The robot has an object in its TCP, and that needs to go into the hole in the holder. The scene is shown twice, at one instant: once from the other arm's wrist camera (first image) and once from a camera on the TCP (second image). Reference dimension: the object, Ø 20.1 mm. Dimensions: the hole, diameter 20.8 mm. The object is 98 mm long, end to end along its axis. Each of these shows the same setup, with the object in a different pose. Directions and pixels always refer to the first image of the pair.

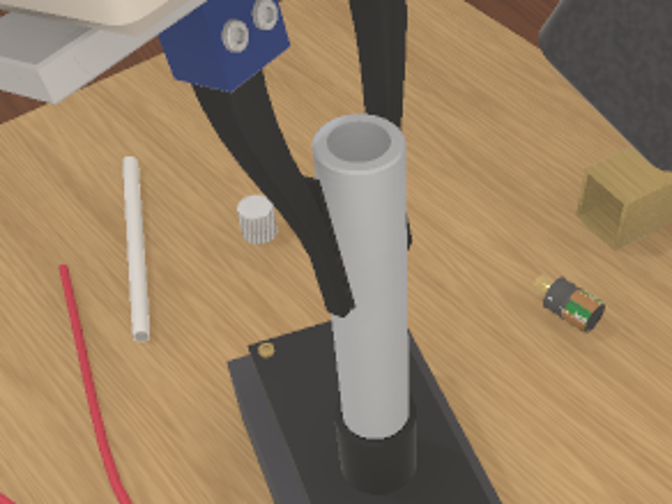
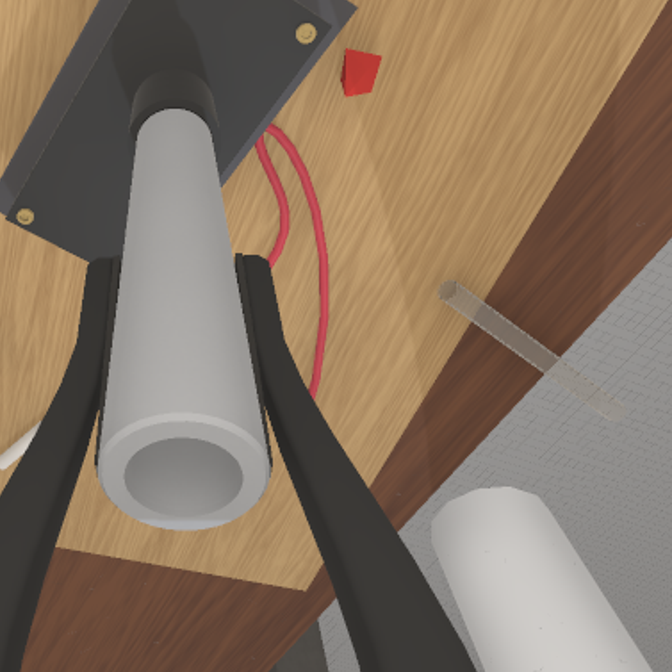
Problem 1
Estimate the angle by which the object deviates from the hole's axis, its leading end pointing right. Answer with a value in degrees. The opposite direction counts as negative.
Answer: 0

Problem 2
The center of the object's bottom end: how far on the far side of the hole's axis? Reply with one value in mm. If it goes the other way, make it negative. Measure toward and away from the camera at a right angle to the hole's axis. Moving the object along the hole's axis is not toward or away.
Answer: 0.0

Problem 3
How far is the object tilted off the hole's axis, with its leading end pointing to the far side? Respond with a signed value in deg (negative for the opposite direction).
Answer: 0
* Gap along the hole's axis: 0.5 mm

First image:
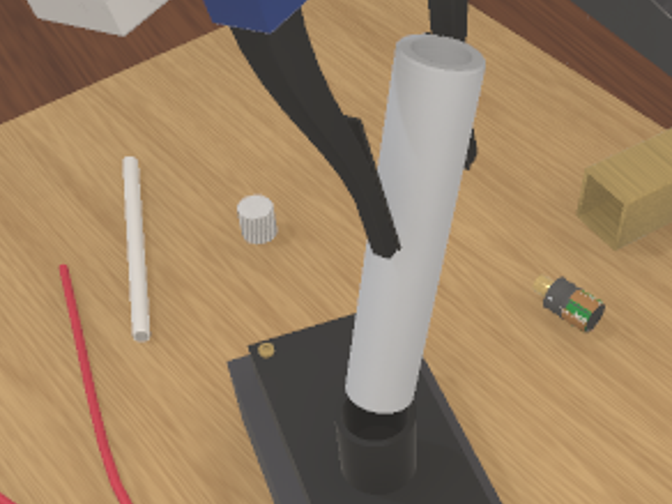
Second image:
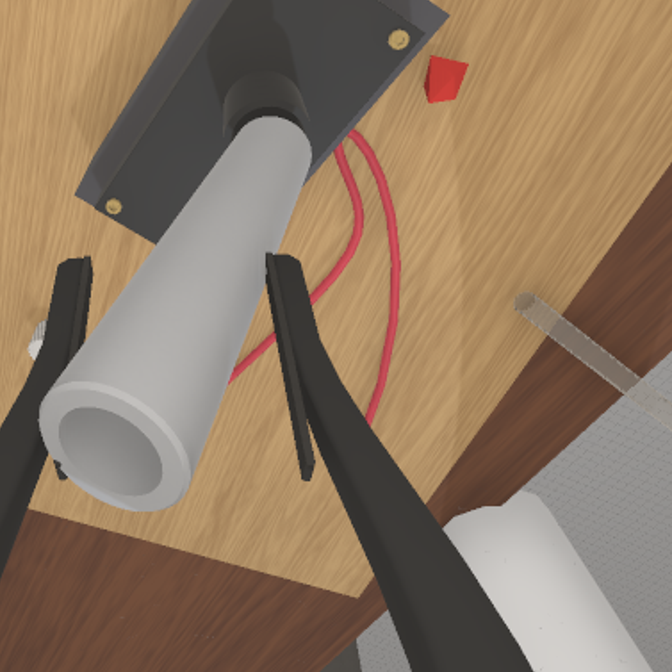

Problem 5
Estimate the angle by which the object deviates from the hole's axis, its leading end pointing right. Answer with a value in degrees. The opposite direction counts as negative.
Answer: -10

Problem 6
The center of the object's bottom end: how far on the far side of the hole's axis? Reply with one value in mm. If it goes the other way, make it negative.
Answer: -1.3

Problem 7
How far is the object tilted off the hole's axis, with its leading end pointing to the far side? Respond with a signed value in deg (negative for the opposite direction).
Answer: -11
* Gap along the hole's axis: 13.0 mm

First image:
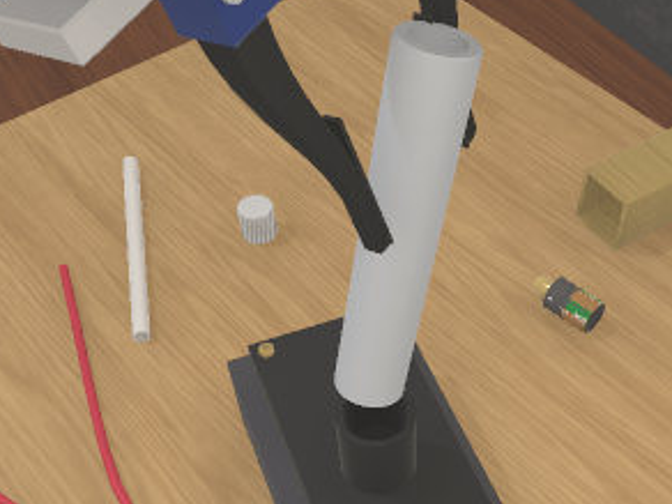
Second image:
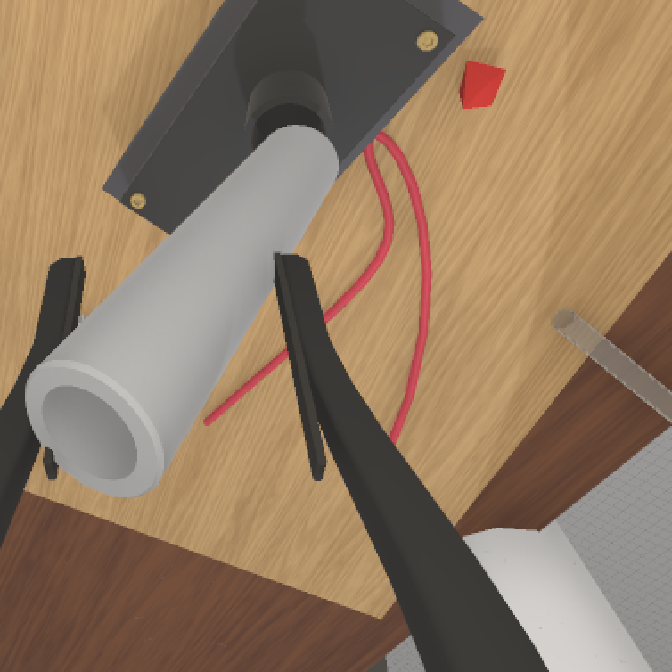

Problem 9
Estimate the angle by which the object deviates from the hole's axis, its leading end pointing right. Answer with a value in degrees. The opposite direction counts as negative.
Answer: -12

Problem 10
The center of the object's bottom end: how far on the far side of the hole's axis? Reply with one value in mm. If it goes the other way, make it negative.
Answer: -1.8

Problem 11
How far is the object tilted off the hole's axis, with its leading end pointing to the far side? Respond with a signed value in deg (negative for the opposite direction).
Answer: -11
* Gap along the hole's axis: 16.7 mm

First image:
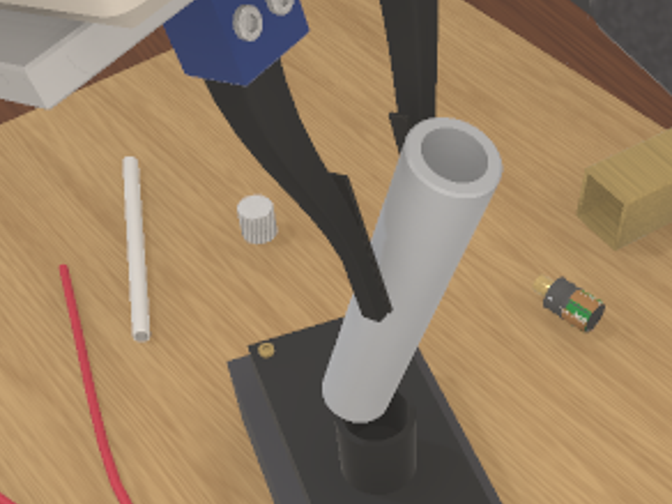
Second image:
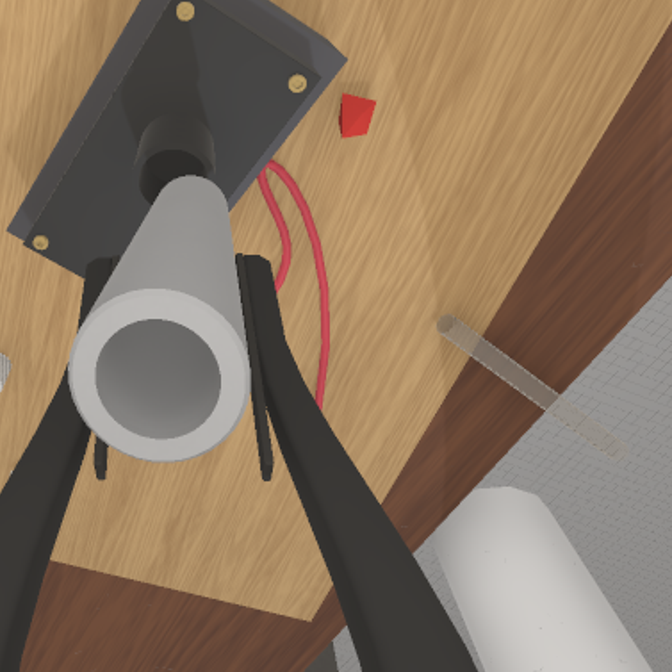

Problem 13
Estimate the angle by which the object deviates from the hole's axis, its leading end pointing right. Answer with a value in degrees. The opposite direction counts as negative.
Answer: -14

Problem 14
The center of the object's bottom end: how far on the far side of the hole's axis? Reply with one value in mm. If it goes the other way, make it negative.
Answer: -2.7

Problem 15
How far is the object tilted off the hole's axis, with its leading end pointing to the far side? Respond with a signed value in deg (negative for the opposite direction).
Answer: 10
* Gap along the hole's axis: 14.9 mm
